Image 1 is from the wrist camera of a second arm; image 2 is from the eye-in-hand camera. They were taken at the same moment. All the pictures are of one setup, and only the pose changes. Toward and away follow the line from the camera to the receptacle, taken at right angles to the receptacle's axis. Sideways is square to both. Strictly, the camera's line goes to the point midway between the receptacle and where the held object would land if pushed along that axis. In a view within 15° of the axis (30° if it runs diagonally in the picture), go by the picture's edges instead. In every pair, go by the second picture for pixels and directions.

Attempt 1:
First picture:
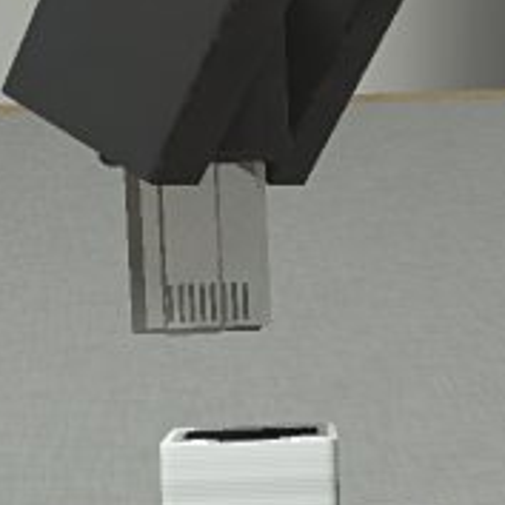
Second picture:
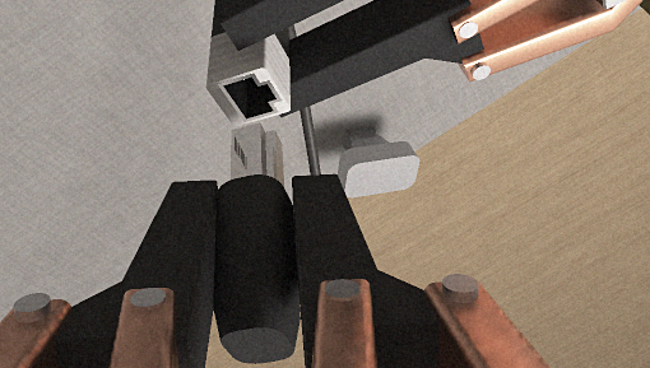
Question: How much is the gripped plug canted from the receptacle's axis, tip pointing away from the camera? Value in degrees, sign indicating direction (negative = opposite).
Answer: +1
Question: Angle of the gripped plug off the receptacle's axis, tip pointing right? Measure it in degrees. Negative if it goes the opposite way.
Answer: -2
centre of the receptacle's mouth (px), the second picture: [248, 98]
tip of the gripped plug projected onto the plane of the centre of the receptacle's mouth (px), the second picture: [255, 109]
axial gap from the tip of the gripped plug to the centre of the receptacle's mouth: 9.5 mm

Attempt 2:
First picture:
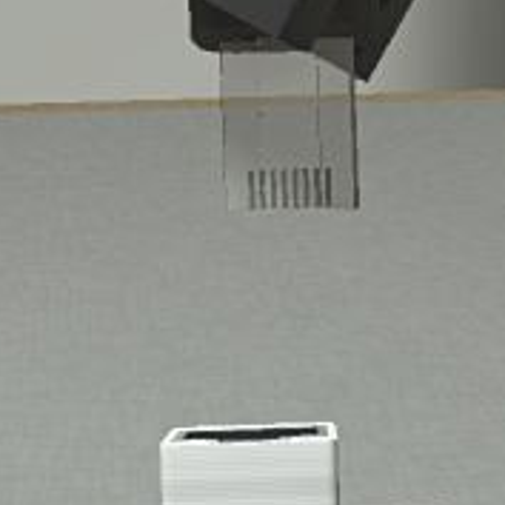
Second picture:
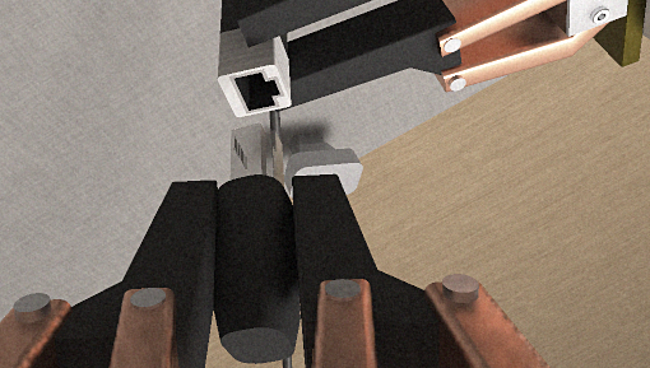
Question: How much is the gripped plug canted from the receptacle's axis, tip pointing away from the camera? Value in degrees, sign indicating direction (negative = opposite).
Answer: 0
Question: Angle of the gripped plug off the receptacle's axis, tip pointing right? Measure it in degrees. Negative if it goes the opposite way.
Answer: -1
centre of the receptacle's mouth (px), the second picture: [255, 91]
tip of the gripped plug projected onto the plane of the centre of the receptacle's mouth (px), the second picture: [254, 78]
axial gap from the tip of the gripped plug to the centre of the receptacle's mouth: 19.7 mm

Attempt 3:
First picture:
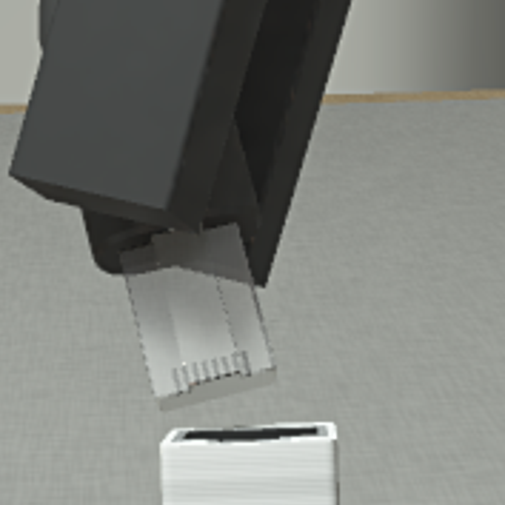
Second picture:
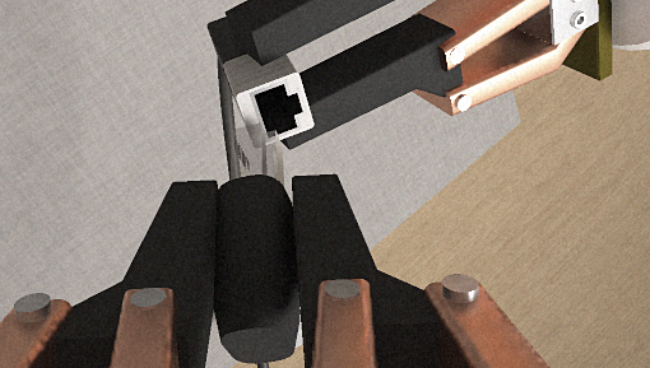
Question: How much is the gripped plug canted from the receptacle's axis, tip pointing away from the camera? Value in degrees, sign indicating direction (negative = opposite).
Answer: -12
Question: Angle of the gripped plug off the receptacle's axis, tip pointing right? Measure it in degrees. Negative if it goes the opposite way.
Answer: +17
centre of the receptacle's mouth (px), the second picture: [276, 111]
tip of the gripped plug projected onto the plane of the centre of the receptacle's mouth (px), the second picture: [251, 134]
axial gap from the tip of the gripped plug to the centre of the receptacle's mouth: 3.3 mm
